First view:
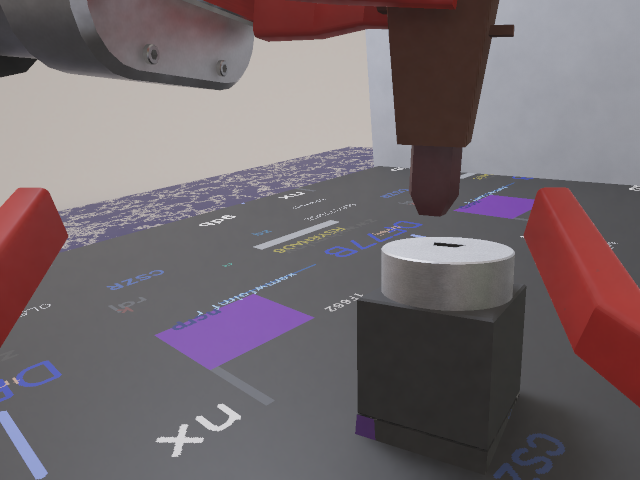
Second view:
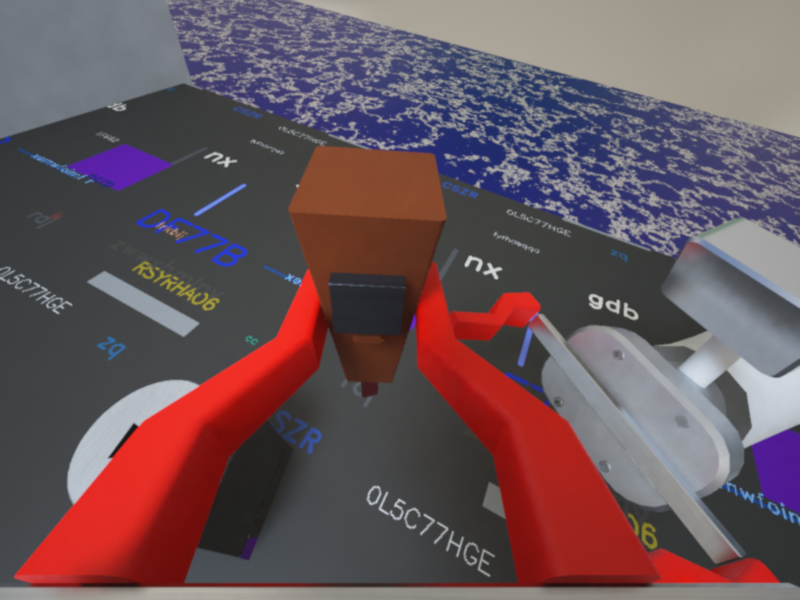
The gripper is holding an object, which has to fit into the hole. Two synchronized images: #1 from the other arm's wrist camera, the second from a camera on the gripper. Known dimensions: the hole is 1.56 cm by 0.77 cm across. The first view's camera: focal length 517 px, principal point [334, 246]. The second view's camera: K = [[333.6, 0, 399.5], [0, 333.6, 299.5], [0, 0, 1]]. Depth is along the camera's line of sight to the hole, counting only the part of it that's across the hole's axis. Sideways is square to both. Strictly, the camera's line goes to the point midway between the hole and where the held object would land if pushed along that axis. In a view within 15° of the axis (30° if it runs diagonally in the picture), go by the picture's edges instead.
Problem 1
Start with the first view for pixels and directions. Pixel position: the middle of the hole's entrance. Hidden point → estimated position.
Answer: [447, 245]

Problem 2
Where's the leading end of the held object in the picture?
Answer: [430, 214]

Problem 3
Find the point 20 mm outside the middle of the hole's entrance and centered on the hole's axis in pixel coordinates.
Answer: [448, 203]

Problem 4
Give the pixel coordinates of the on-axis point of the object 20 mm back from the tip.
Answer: [435, 138]

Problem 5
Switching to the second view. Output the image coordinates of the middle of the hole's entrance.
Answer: [128, 441]

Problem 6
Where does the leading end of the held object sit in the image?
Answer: [370, 388]

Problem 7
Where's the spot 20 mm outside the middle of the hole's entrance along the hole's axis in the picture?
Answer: [97, 424]

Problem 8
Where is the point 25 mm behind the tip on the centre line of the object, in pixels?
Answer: [371, 351]

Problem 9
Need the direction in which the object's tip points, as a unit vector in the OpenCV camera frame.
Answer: [-0.07, 0.70, 0.71]

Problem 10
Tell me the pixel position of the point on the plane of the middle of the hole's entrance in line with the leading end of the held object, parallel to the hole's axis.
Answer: [376, 418]

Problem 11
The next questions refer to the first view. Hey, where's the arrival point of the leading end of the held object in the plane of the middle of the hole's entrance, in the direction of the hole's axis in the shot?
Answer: [427, 320]

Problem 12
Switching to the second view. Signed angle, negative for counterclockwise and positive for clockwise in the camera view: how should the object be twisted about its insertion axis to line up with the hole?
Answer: 12°

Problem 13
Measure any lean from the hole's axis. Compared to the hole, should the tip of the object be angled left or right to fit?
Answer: Right.

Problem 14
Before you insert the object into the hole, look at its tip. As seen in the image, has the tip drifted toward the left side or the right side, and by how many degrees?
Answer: The left side, 6 degrees

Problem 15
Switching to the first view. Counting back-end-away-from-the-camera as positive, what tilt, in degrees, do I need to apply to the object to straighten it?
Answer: 6 degrees

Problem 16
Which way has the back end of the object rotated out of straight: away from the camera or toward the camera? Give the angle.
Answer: Toward the camera, 6°
